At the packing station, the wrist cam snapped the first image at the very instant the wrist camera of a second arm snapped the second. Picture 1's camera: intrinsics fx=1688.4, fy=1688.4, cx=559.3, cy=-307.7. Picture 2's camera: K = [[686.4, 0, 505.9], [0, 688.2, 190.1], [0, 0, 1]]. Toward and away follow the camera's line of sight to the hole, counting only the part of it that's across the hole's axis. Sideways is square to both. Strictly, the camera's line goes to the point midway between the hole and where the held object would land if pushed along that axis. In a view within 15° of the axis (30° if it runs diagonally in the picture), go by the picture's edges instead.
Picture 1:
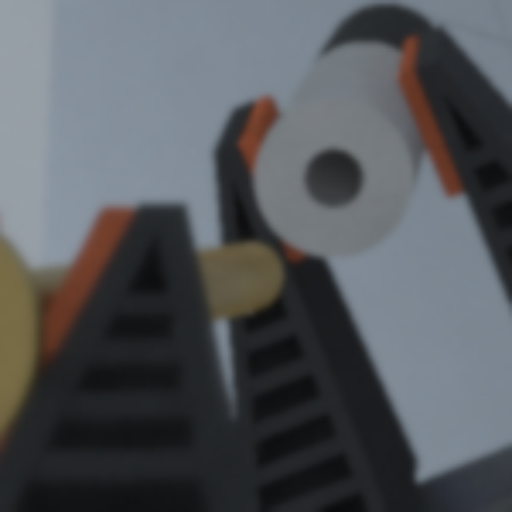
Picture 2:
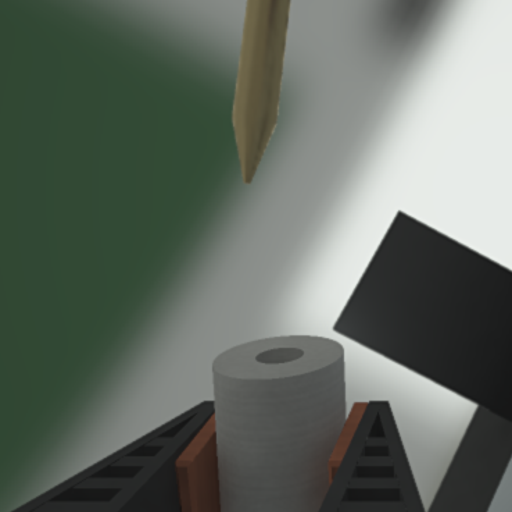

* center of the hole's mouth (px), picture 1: [333, 178]
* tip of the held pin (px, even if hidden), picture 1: [272, 272]
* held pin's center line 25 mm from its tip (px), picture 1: [198, 287]
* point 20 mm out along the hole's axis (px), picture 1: [304, 243]
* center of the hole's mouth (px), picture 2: [279, 355]
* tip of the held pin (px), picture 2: [247, 183]
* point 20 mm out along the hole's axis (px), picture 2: [272, 203]
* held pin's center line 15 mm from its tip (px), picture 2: [260, 70]
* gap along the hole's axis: 22.6 mm
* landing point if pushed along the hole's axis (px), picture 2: [255, 357]
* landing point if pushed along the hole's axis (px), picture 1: [309, 195]
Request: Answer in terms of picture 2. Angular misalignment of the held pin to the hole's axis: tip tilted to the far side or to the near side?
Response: near side
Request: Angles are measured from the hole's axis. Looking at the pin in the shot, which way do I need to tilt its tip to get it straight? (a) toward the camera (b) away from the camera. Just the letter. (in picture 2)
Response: b
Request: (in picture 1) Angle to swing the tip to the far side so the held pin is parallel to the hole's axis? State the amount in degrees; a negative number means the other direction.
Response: -14
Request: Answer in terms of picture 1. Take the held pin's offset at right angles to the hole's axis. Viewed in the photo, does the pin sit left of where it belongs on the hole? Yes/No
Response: Yes
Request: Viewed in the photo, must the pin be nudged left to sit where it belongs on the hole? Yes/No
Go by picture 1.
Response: No
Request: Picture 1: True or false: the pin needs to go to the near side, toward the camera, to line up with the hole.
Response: True
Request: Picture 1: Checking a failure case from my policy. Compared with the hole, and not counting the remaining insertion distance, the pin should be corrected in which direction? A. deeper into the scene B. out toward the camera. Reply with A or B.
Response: B
